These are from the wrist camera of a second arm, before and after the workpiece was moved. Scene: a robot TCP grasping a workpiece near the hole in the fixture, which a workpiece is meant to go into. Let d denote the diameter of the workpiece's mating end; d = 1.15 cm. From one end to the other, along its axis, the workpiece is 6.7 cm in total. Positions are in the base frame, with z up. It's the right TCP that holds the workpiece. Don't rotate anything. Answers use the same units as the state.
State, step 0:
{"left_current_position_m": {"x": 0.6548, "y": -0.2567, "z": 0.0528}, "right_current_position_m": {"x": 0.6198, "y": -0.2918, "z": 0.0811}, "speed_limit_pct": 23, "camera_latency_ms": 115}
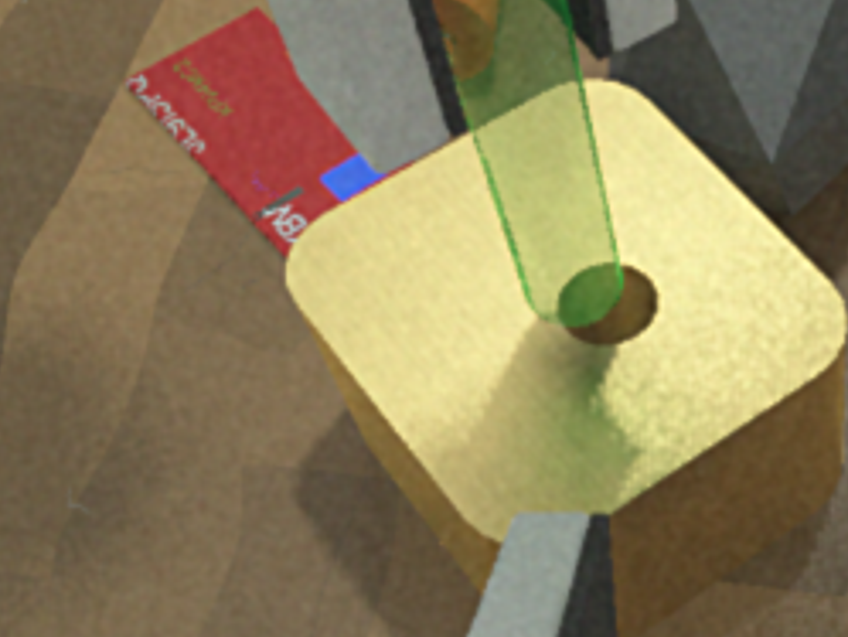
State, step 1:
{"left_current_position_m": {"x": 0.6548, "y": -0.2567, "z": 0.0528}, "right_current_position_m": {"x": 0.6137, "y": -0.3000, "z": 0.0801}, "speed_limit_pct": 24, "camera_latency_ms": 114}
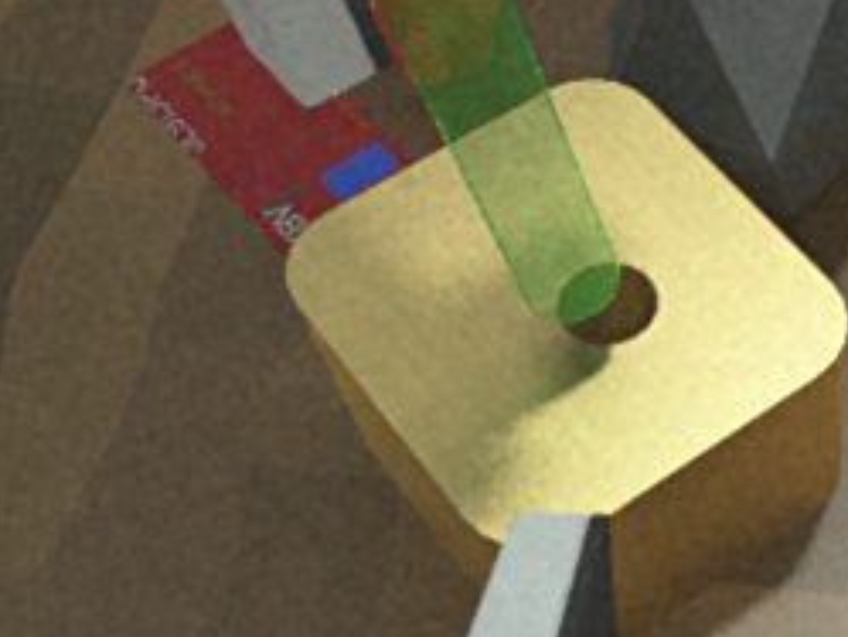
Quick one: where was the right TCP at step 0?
{"x": 0.6198, "y": -0.2918, "z": 0.0811}

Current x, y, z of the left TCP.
{"x": 0.6548, "y": -0.2567, "z": 0.0528}
